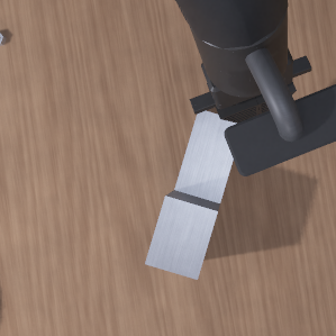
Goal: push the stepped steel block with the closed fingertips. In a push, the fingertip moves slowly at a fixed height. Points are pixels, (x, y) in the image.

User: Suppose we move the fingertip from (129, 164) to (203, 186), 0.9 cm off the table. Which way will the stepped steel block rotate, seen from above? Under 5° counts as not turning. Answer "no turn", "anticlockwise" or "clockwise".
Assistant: clockwise
